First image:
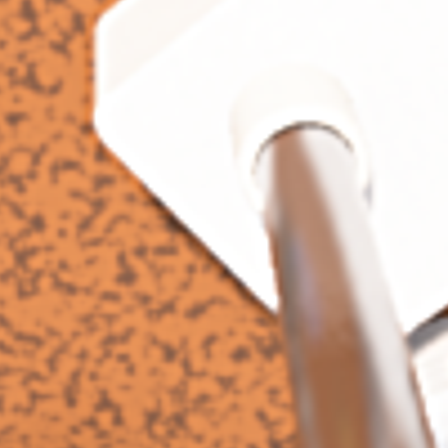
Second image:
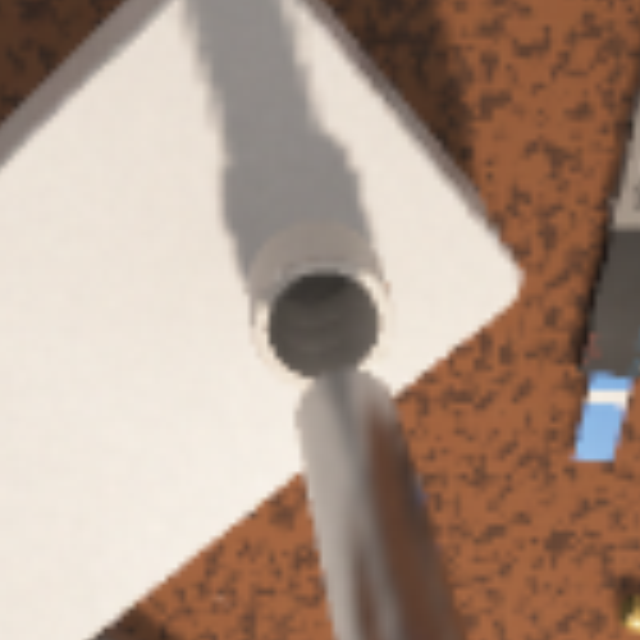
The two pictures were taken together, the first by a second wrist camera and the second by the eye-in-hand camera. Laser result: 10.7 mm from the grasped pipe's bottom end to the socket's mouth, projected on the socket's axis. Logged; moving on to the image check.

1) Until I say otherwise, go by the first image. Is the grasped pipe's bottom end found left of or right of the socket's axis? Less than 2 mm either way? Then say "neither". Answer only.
neither

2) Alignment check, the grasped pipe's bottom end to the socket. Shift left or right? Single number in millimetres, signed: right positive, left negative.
0.1
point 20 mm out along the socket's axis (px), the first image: (330, 264)
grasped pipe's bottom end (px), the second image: (345, 415)
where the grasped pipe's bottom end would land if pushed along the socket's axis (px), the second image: (336, 373)

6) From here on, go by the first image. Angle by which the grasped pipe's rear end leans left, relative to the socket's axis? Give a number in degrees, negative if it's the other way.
1
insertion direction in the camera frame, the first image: [0.00, -0.53, 0.85]
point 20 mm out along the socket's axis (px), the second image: (339, 407)

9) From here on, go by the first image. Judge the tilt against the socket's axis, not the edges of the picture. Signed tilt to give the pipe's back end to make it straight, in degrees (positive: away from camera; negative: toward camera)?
+3°

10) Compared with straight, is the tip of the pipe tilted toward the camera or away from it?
The tip is tilted 3° away from the camera.

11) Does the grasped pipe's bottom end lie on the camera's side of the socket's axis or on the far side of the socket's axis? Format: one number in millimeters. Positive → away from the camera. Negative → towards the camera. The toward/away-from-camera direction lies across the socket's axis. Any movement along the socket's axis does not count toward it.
-5.2

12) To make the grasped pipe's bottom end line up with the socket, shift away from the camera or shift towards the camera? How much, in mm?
away, 5.2 mm
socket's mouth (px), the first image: (305, 169)
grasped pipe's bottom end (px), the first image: (305, 172)
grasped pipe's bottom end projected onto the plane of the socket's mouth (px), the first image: (293, 126)
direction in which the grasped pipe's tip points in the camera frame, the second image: [-0.03, -0.57, 0.82]
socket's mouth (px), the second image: (323, 326)
